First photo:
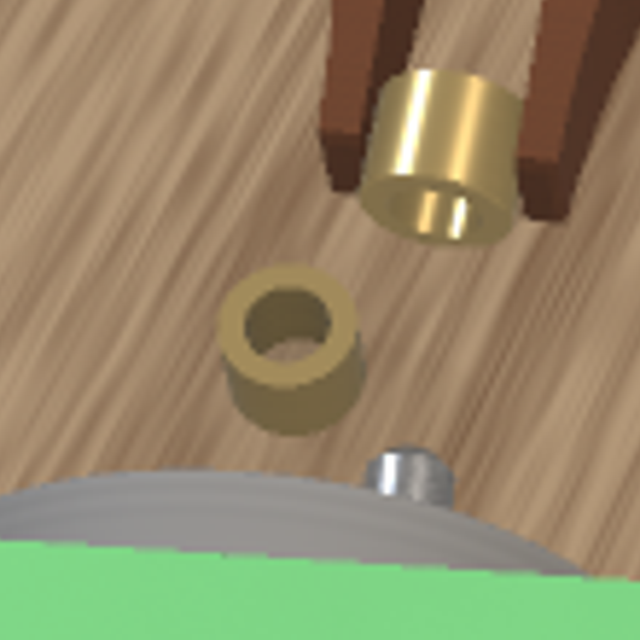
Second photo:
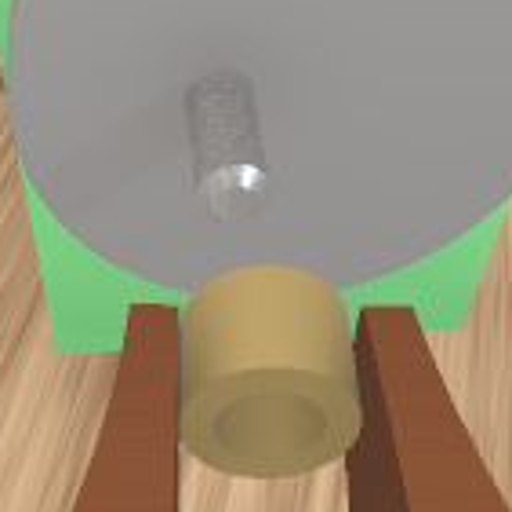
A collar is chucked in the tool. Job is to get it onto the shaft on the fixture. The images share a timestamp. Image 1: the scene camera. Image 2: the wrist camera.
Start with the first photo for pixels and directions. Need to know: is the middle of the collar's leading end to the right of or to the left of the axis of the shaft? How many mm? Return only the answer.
1.1 mm left
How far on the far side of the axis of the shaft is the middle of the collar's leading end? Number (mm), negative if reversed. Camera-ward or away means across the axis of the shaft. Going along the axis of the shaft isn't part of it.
-8.7
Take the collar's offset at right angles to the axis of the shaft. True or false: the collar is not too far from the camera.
True
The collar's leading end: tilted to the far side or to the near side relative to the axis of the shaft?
Far side
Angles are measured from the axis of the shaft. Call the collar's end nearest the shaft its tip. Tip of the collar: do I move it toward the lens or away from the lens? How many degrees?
Toward the lens, 5°
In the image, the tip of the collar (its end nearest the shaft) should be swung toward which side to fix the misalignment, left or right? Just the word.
right
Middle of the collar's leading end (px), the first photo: (435, 213)
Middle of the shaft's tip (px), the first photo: (412, 459)
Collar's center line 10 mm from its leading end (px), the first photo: (450, 139)
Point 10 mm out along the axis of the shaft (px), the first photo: (422, 385)
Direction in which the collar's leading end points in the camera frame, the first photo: [-0.16, 0.89, -0.42]
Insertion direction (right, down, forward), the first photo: [-0.08, 0.87, -0.49]
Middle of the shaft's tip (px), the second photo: (235, 205)
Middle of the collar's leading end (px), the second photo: (263, 326)
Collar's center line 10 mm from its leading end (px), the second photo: (267, 395)
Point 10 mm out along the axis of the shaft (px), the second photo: (243, 258)
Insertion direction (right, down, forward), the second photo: [-0.07, -0.83, 0.55]
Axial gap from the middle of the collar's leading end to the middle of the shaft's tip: 28.6 mm
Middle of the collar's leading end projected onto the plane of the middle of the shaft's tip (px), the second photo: (237, 154)
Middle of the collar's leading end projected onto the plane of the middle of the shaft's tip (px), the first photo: (407, 423)
